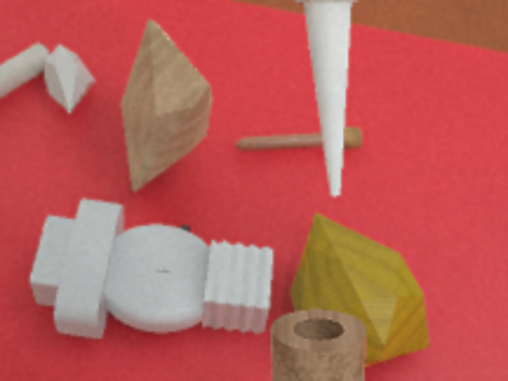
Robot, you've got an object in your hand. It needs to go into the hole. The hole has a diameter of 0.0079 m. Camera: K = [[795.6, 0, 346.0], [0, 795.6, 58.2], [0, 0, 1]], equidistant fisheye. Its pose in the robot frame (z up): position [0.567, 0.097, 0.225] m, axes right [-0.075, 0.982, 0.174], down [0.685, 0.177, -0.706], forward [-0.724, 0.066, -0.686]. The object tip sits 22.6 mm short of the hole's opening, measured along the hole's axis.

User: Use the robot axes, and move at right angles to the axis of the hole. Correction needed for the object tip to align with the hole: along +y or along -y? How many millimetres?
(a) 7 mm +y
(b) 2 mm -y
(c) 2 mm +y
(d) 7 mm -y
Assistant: b
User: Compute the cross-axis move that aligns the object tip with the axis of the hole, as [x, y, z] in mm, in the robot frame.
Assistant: [-1.2, -1.9, -1.3]
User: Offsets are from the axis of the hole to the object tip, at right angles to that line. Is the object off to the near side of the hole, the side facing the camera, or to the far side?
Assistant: near
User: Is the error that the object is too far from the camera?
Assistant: No
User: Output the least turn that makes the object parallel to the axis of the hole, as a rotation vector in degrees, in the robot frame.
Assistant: [-3, 5, -2]
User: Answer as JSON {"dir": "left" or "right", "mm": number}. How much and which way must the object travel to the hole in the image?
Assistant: {"dir": "left", "mm": 2}
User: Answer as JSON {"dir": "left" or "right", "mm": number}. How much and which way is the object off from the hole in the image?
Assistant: {"dir": "right", "mm": 2}
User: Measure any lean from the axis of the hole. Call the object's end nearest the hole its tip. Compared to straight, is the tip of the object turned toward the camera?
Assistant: Yes
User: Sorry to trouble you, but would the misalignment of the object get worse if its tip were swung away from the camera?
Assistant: No
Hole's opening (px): [318, 329]
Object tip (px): [335, 194]
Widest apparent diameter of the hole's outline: 51 px
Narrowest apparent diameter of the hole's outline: 22 px
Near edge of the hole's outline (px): [318, 340]
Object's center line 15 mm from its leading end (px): [331, 92]
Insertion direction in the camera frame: [-0.03, 0.99, 0.11]
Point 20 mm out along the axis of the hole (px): [321, 207]
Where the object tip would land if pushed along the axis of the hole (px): [331, 334]
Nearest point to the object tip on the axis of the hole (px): [321, 191]
